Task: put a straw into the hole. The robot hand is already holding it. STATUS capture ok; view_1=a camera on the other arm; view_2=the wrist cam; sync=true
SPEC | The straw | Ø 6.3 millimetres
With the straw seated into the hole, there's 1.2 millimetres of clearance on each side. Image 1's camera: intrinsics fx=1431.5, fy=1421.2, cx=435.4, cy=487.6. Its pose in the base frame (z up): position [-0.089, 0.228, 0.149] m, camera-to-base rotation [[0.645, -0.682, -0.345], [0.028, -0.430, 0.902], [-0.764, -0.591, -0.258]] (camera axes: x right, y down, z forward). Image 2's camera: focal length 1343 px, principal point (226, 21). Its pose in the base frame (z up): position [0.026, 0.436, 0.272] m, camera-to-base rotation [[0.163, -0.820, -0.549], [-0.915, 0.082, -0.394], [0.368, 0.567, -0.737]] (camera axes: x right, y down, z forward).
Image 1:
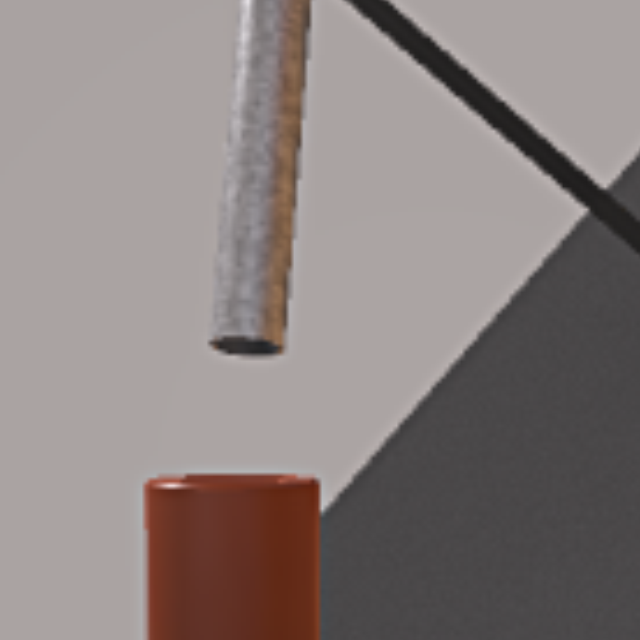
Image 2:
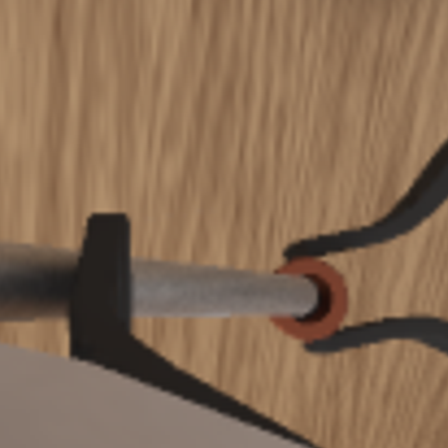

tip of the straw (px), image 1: (246, 347)
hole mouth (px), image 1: (232, 478)
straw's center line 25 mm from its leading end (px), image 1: (269, 70)
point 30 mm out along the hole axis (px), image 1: (229, 112)
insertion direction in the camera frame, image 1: [0.00, 1.00, 0.07]
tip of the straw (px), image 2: (298, 295)
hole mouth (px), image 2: (308, 298)
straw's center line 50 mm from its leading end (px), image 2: (225, 291)
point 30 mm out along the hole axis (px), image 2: (320, 298)
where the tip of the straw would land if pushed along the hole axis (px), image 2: (295, 295)
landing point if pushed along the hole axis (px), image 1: (247, 477)
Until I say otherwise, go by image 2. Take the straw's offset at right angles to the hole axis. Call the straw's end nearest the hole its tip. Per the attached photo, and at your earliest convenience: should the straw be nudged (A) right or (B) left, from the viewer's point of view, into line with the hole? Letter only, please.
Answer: A
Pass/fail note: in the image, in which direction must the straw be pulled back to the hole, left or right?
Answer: Right
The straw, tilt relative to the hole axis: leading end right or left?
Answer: right
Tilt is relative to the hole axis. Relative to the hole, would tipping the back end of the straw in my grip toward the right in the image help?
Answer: Yes
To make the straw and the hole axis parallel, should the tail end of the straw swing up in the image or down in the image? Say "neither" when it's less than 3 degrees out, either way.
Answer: neither
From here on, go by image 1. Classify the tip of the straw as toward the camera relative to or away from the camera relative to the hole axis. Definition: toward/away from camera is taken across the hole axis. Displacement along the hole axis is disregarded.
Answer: away
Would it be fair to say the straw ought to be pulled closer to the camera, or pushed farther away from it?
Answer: pulled
